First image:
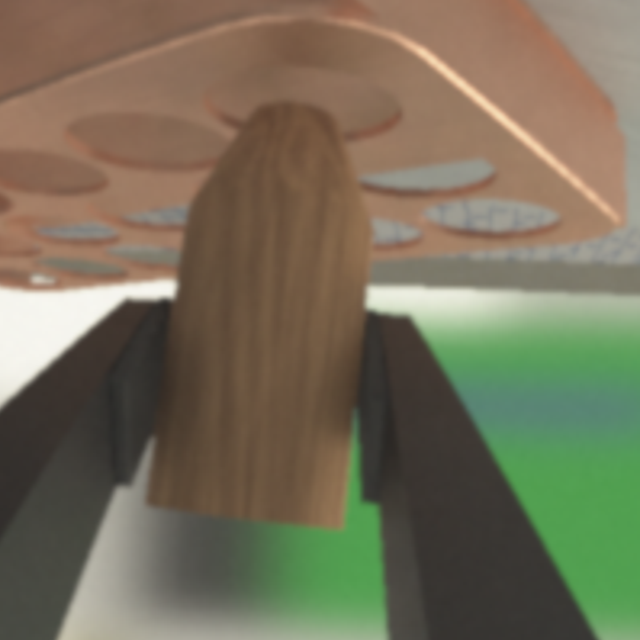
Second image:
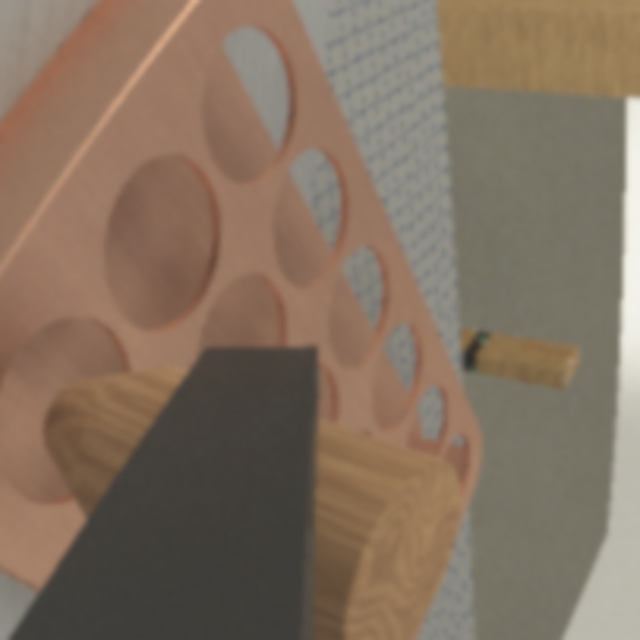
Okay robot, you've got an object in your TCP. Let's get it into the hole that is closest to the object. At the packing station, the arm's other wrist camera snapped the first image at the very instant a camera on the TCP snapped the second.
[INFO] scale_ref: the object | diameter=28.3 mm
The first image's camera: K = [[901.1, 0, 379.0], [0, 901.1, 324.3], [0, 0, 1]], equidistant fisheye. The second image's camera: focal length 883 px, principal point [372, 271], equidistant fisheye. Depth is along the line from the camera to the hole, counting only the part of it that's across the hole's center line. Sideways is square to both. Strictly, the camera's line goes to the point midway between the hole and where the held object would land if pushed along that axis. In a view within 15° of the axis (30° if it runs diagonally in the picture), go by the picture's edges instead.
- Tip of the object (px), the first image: [295, 122]
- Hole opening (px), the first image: [302, 109]
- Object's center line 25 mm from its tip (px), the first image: [273, 274]
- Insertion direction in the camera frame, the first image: [0.05, -0.99, 0.16]
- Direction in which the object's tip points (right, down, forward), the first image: [0.10, -0.97, 0.22]
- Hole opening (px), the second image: [68, 412]
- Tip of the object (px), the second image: [76, 422]
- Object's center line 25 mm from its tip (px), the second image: [190, 475]
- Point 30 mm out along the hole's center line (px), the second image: [212, 459]
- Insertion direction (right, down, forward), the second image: [-0.88, -0.13, 0.45]
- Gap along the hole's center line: 3 mm
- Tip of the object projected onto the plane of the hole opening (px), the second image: [66, 418]
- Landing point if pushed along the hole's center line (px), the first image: [296, 106]
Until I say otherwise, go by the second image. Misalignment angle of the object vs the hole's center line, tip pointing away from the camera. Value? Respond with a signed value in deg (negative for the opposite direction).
1.2
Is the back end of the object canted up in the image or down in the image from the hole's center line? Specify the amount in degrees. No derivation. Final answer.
4.8° down
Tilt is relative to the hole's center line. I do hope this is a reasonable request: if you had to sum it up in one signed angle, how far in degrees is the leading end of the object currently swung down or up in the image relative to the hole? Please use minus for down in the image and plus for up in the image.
+4.8°
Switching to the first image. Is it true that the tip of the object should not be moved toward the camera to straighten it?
No
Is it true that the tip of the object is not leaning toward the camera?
Yes
